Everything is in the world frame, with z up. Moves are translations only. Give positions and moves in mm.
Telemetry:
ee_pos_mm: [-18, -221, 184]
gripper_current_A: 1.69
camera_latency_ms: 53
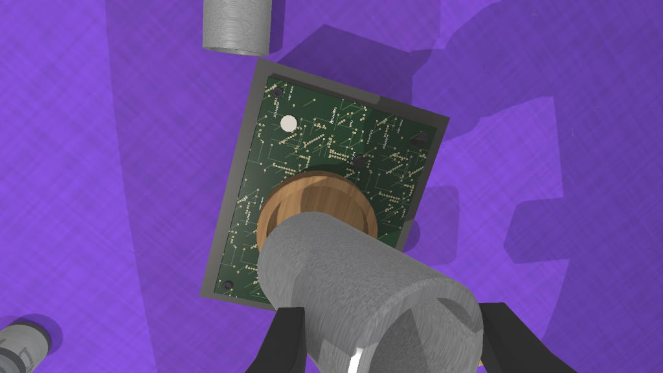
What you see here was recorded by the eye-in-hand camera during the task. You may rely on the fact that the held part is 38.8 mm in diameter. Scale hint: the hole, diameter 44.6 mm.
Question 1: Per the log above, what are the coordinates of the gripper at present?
[-18, -221, 184]

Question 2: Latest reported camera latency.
53 ms

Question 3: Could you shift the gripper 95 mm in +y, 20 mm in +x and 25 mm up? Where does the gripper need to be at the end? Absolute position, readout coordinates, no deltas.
[2, -126, 209]
